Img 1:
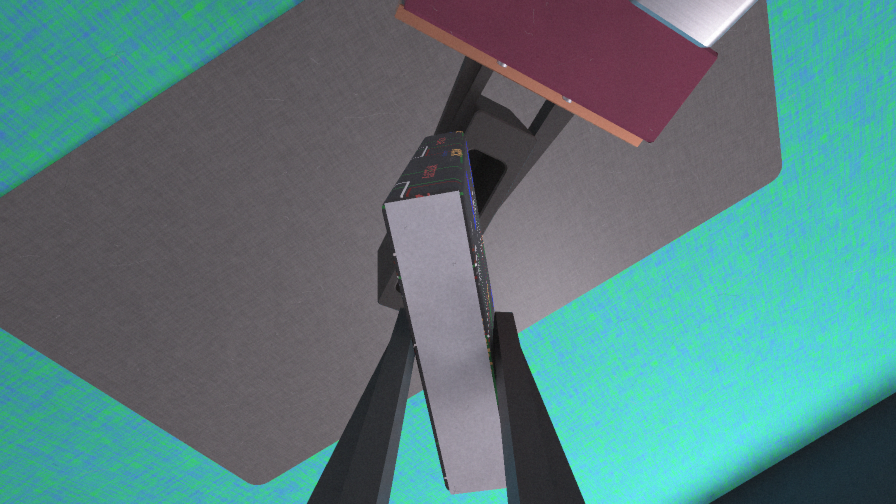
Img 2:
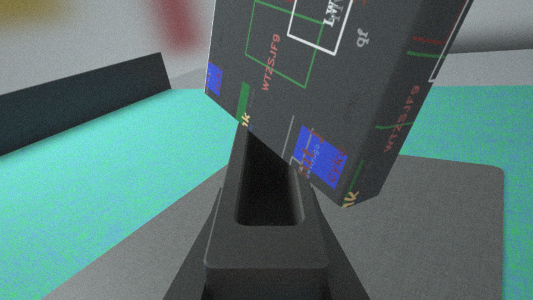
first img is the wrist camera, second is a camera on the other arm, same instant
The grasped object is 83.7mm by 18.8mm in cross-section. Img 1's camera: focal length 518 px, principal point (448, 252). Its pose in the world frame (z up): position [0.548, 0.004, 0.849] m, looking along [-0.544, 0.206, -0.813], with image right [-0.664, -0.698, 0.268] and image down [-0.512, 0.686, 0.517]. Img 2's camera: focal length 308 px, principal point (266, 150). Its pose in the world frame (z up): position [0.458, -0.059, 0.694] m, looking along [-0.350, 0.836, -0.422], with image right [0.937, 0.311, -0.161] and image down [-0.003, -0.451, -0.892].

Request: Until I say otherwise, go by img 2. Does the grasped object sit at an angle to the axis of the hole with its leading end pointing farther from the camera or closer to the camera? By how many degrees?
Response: 5° farther
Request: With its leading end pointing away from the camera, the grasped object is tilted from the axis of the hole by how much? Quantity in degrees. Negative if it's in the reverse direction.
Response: 5
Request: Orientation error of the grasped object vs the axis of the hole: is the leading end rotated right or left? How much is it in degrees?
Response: 12° left
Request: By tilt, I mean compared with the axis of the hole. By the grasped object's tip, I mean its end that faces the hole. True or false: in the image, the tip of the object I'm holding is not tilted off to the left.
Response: False
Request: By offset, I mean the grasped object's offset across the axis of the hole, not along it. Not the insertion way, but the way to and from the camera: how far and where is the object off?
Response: 11.9 mm too close to the camera
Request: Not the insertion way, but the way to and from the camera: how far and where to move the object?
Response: 11.9 mm farther from the camera
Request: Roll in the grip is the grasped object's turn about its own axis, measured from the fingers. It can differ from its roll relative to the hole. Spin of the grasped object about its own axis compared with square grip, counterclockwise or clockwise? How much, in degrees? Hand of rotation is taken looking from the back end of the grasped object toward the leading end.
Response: 12° counterclockwise
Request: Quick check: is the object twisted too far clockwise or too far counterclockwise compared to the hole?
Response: counterclockwise
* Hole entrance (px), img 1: (447, 231)
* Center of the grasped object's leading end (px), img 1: (459, 225)
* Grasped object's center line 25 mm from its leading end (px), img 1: (458, 242)
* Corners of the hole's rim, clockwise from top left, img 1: (470, 147), (508, 165), (428, 303), (393, 291)
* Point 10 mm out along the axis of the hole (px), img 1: (450, 240)
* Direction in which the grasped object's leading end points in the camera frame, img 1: [0.03, -0.33, 0.94]
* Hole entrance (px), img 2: (268, 161)
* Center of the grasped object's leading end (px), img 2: (275, 133)
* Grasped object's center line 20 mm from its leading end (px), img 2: (288, 82)
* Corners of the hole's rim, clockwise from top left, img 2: (249, 127), (286, 127), (303, 223), (235, 223)
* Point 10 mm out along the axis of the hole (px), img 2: (268, 140)
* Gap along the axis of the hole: 17.5 mm
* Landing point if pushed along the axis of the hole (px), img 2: (275, 174)
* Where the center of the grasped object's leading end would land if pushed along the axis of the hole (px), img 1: (454, 209)
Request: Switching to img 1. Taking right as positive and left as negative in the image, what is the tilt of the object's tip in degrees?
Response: 6°
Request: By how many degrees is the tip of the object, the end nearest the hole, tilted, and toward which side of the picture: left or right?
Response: 6° to the right
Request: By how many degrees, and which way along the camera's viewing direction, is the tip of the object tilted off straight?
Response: 12° away from the camera
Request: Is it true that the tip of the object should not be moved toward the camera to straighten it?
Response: No
